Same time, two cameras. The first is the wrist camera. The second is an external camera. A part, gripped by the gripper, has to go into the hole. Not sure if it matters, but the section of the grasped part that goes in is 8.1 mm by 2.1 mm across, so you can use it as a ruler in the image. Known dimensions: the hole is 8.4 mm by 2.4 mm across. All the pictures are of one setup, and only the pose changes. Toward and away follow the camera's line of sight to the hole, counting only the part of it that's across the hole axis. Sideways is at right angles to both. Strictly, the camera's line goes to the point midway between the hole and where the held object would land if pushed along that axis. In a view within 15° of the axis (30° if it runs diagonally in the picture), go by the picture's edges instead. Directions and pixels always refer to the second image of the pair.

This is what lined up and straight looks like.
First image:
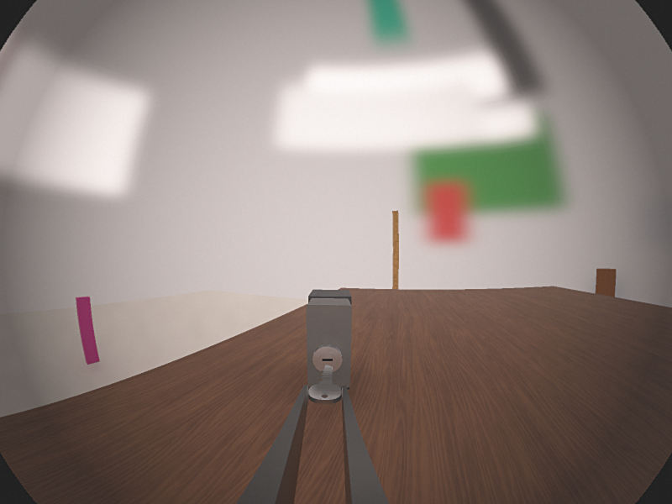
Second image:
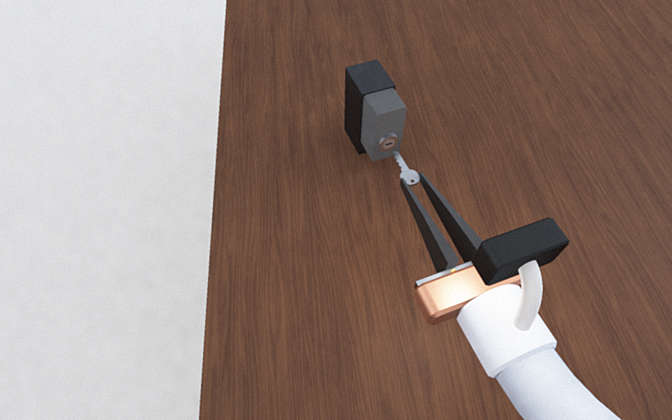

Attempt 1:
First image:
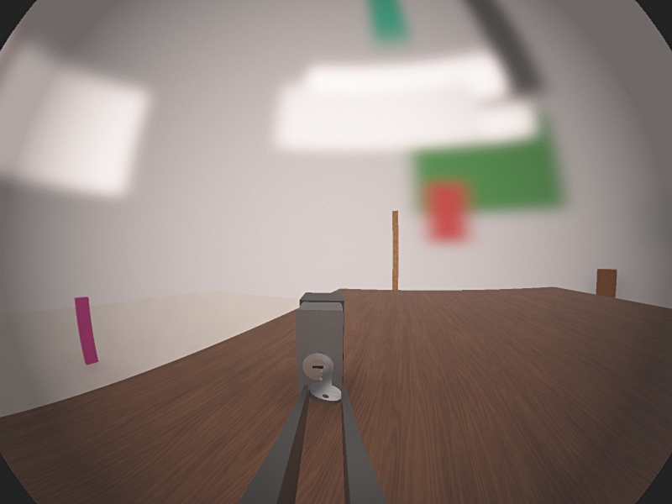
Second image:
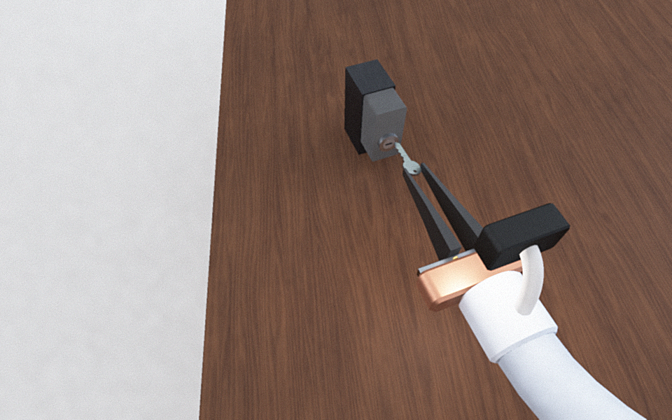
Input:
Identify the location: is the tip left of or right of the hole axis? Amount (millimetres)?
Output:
Right, 6.3 mm
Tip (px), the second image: (395, 142)

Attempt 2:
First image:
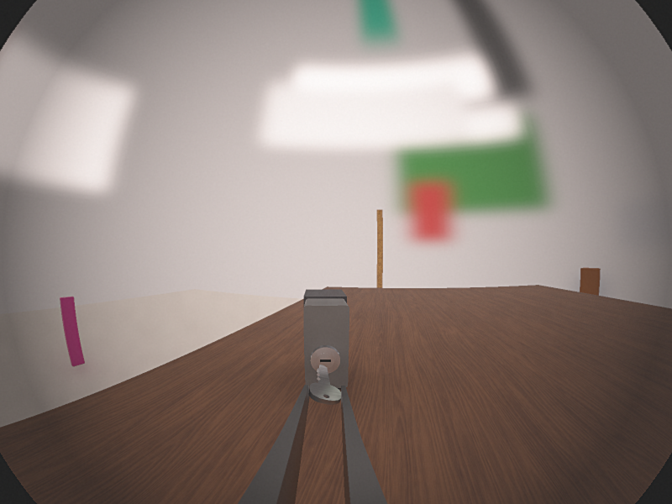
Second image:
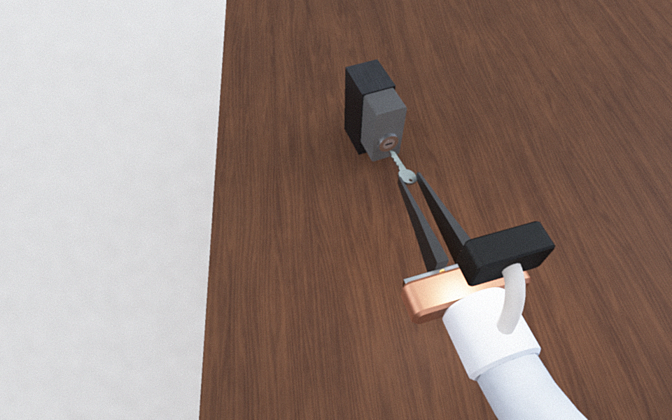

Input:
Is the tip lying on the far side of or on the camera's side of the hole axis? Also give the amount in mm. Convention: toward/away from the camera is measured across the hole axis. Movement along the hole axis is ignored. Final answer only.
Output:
Camera's side, 2.0 mm

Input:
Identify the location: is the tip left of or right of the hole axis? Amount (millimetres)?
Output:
Left, 3.1 mm
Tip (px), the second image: (390, 151)

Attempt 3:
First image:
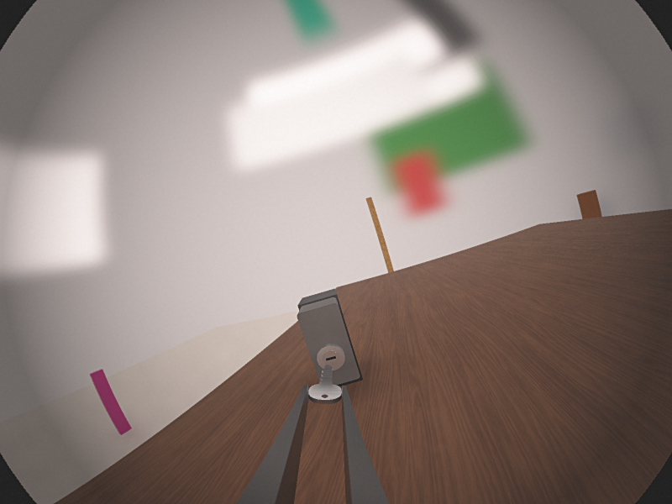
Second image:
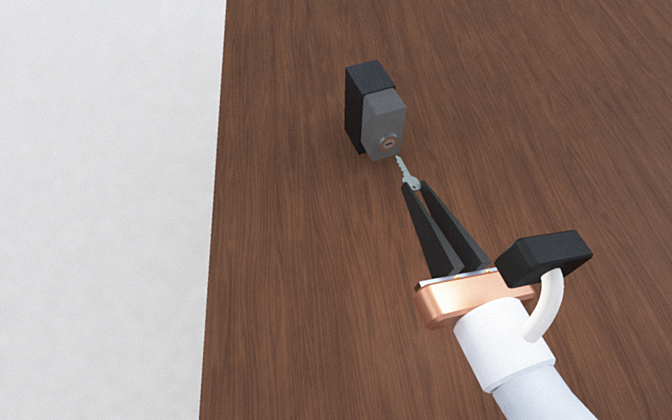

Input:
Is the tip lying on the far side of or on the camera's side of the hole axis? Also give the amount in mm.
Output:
Camera's side, 4.6 mm

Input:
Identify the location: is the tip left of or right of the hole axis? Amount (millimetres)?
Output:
Left, 0.6 mm
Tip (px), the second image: (395, 156)
